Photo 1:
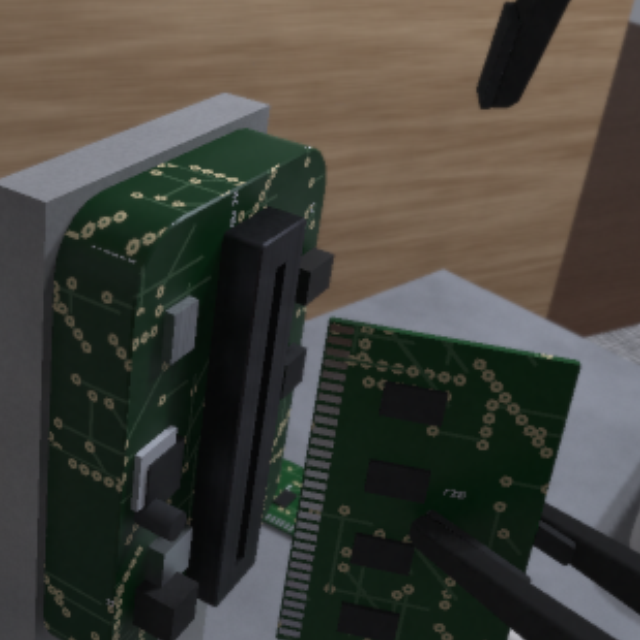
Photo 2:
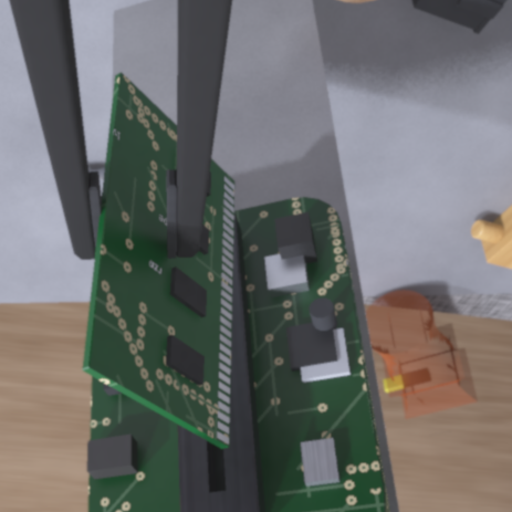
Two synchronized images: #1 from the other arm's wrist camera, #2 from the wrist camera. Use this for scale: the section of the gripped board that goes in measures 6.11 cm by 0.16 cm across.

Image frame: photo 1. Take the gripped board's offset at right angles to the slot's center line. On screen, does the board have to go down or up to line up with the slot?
Up
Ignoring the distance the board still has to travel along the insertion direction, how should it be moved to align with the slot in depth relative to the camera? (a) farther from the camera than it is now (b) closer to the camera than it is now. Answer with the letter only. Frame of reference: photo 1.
a
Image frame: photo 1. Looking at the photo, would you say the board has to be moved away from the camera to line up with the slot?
Yes
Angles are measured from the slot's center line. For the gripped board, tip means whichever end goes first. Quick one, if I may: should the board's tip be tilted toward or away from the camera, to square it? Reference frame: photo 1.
Away
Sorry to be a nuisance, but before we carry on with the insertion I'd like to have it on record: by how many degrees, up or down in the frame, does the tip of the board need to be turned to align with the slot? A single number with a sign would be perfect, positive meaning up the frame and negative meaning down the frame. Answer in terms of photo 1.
+13°
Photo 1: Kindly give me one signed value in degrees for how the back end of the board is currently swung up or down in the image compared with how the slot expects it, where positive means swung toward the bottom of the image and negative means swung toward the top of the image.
-13°
